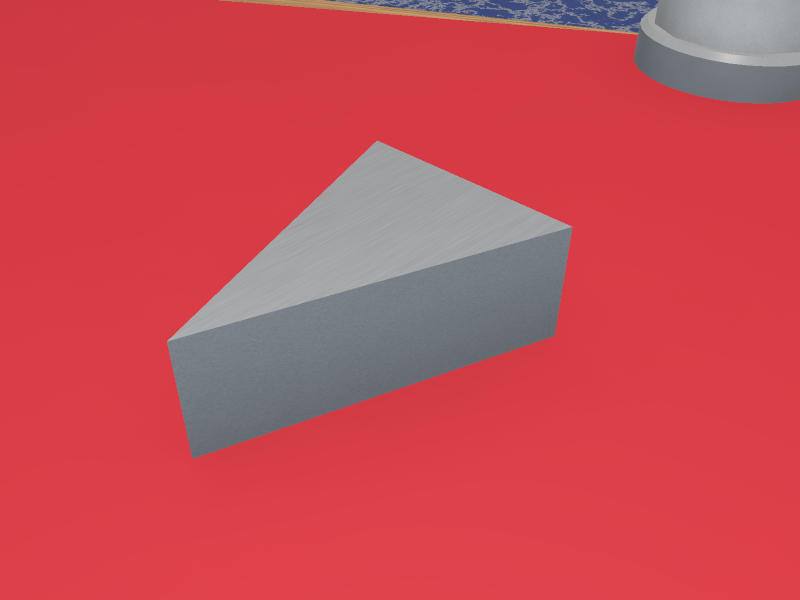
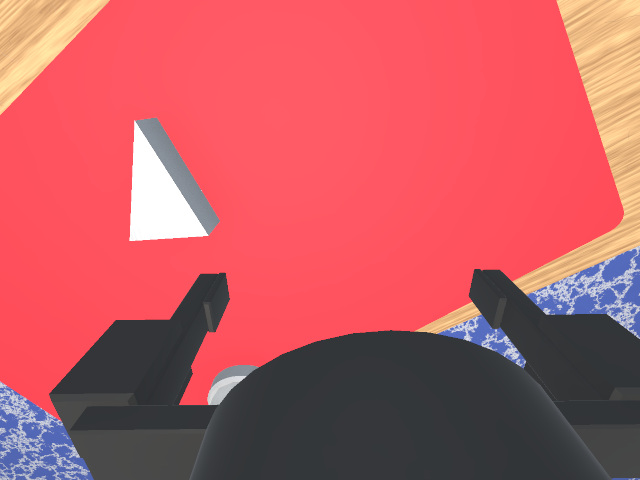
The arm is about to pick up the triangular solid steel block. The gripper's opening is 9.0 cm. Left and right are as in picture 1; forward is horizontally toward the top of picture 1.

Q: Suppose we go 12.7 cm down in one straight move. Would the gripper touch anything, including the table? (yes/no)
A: no
